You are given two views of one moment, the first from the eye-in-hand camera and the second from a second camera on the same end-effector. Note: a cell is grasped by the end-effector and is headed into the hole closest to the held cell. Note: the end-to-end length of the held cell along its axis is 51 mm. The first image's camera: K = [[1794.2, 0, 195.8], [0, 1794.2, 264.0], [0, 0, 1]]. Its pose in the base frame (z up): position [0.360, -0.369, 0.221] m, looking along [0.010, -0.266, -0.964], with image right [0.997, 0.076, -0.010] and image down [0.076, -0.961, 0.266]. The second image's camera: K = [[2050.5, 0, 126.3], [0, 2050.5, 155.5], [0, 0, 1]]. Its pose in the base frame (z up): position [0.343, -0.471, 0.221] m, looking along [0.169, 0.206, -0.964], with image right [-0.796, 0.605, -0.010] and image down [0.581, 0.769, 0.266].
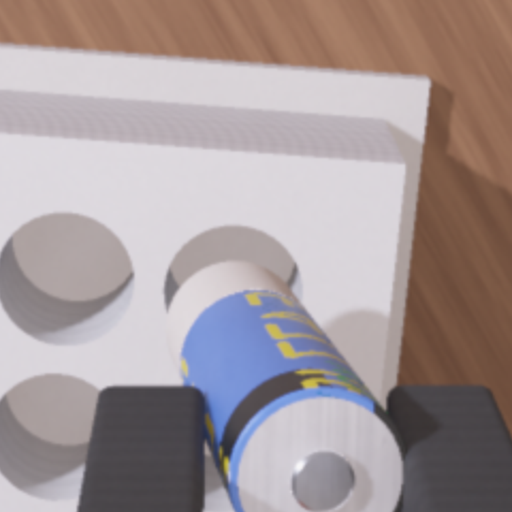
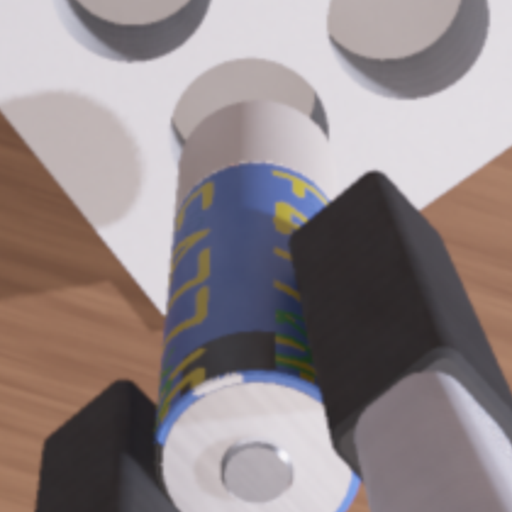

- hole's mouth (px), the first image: (233, 292)
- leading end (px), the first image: (233, 327)
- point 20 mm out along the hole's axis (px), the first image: (235, 348)
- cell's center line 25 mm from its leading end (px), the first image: (270, 391)
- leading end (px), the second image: (256, 172)
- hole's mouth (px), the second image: (249, 135)
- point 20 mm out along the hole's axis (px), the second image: (260, 194)
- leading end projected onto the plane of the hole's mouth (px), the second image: (249, 135)
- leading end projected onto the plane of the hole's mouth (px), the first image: (232, 292)
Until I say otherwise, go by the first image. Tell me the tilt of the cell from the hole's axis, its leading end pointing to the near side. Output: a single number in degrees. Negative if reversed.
-4
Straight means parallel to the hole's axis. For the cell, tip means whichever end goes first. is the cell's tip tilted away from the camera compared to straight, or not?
yes
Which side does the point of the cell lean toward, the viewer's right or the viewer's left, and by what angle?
The viewer's left, 7°
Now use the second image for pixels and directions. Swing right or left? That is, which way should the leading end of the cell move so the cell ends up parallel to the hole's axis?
left
